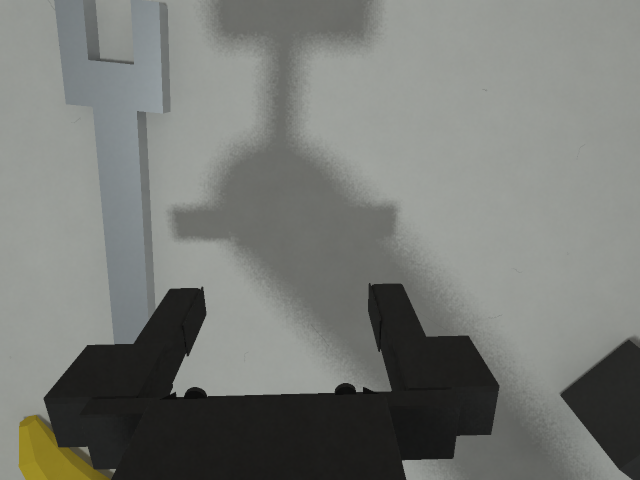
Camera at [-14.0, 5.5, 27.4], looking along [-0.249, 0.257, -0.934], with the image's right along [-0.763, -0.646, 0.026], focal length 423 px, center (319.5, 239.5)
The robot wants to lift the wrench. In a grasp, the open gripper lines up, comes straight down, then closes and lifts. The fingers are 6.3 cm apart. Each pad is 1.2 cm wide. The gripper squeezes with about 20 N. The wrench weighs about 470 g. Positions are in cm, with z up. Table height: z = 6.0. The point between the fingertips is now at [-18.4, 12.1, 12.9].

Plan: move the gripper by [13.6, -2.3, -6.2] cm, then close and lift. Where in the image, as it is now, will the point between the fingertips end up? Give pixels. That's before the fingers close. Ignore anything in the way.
[79, 12]

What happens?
A finger hits the wrench on the way in.

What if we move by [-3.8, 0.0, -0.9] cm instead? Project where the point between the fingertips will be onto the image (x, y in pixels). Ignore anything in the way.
[356, 338]

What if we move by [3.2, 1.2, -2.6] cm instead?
[214, 247]

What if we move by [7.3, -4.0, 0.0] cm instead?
[185, 84]
